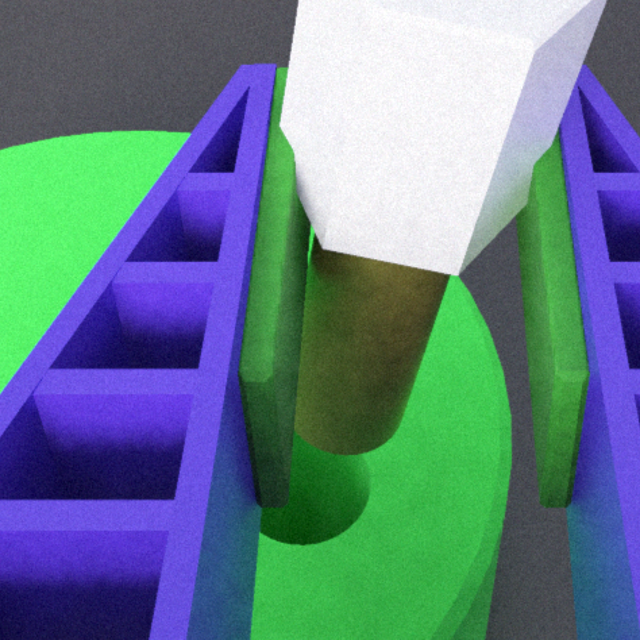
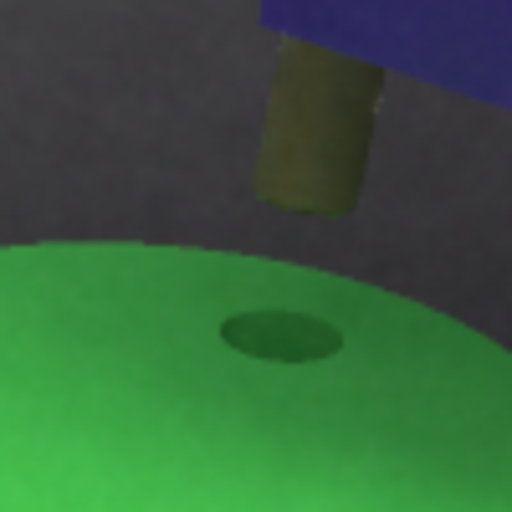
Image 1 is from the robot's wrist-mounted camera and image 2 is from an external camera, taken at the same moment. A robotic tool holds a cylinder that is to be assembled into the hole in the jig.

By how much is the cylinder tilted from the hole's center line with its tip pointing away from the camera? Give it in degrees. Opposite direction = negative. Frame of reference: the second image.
-7

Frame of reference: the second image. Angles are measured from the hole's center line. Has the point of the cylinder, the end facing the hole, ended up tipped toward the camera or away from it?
Toward the camera

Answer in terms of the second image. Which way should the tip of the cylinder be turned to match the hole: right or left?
Right

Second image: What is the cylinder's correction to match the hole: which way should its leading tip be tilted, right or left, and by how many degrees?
Right, 5 degrees

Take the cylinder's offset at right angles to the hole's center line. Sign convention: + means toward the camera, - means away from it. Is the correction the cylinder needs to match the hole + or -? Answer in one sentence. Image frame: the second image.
The correction is +.

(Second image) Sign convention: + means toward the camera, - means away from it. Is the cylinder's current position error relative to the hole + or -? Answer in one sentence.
The error is -.

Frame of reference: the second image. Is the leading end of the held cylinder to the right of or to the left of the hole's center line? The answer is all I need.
right
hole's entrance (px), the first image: (304, 484)
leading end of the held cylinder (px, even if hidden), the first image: (343, 402)
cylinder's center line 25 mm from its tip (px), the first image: (384, 247)
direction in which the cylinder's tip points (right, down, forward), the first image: [-0.18, 0.68, 0.71]
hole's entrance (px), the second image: (281, 335)
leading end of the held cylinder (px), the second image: (303, 201)
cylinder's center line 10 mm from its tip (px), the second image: (321, 115)
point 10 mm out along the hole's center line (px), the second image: (290, 254)
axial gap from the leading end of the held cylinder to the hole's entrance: 15 mm
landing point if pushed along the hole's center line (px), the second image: (290, 322)
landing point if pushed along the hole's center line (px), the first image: (343, 486)
